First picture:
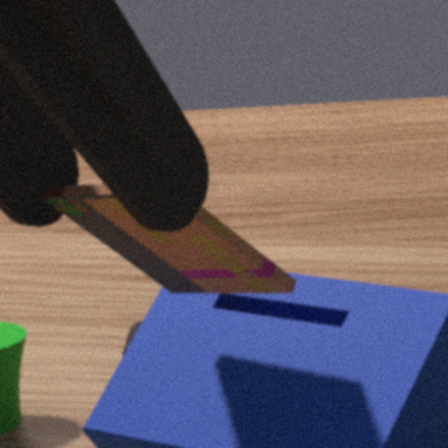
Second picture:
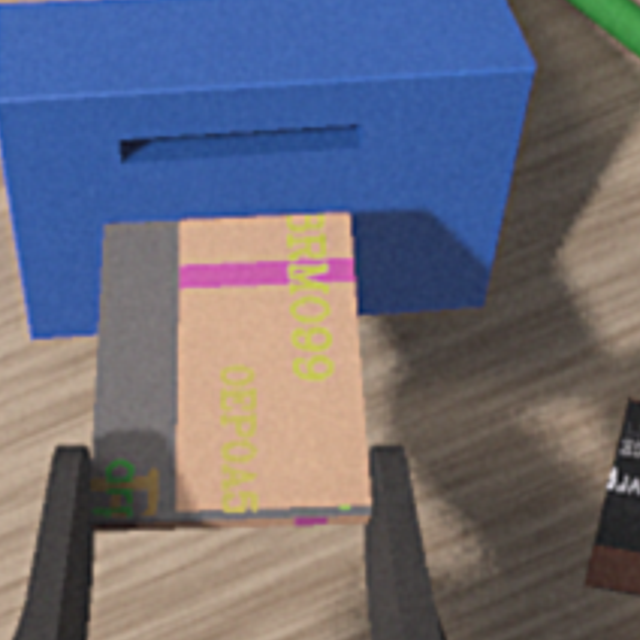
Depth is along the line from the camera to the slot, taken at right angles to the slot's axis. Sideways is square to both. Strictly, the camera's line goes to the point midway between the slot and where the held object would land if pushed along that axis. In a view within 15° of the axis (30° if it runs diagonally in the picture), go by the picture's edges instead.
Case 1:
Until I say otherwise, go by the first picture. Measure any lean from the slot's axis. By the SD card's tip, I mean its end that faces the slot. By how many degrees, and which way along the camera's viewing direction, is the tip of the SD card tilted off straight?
2° away from the camera

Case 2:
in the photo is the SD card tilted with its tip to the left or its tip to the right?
right

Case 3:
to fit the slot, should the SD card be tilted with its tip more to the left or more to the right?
left

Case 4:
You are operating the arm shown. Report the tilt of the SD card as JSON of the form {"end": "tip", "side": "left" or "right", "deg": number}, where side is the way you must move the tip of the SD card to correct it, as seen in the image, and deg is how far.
{"end": "tip", "side": "left", "deg": 12}

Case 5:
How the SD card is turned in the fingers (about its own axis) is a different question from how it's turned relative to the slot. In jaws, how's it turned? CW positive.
-3°

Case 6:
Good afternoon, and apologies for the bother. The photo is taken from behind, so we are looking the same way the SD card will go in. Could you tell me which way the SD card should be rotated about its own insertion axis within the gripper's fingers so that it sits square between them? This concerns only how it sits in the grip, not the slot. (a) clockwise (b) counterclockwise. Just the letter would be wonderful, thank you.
a

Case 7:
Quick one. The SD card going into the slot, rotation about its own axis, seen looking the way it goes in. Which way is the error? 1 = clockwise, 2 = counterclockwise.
2

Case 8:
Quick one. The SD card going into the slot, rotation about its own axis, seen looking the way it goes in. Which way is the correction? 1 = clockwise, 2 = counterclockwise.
1

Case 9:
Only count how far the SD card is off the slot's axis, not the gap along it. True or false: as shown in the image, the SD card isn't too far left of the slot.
False
